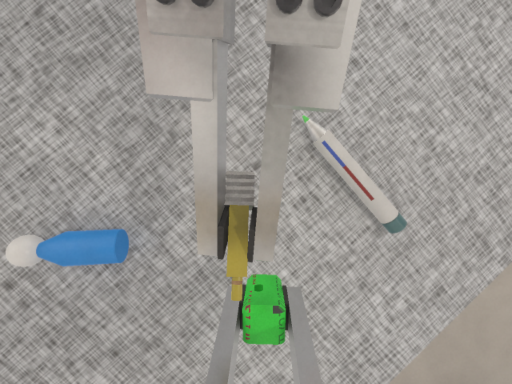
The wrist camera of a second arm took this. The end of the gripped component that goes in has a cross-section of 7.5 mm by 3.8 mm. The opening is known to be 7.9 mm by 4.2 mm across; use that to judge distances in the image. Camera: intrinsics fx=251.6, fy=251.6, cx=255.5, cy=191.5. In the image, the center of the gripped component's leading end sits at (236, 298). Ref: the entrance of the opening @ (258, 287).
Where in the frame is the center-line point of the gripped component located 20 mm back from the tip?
(238, 242)
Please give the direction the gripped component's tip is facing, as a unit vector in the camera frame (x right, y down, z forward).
[-0.02, 0.98, -0.22]
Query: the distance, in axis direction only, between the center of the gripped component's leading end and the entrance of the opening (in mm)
10.6
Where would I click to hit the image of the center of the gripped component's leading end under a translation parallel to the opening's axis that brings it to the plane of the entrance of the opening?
(236, 326)
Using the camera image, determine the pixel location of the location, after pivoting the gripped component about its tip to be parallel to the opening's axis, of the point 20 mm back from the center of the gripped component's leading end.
(236, 244)
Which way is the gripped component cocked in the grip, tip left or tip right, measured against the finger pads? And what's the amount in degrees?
4° right
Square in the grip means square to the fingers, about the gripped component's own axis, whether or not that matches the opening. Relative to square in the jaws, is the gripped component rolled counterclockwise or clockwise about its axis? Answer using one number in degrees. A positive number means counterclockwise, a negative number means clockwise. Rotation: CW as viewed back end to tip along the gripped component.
2
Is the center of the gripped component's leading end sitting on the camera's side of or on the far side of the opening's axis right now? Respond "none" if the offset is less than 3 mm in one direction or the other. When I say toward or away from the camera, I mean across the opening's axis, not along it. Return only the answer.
Camera's side
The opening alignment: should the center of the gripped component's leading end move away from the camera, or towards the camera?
Away
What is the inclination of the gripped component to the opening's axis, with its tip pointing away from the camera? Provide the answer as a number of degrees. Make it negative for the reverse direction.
-17
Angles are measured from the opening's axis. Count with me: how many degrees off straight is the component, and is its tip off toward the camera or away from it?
17 degrees, toward the camera.
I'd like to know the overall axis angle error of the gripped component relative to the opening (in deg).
17
